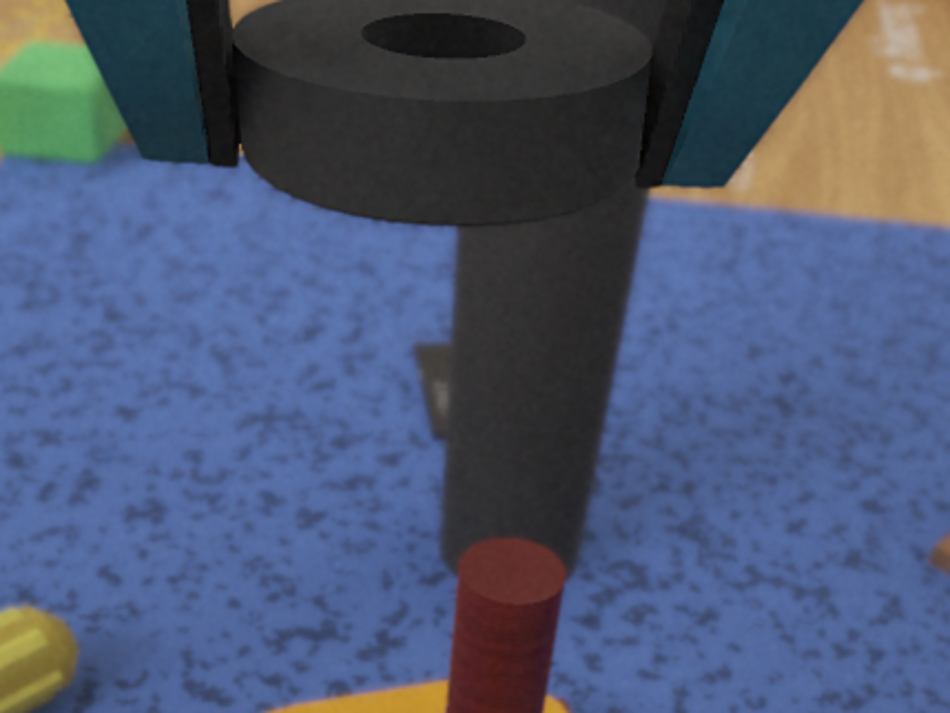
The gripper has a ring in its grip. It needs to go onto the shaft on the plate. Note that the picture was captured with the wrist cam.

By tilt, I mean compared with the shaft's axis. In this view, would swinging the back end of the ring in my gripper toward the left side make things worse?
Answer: Yes
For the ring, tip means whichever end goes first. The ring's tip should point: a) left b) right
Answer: a
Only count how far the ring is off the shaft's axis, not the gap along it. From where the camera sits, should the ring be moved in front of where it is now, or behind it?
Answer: behind
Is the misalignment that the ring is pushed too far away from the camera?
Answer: No
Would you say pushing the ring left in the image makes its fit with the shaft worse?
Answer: Yes
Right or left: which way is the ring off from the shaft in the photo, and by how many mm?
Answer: Left, 7 mm
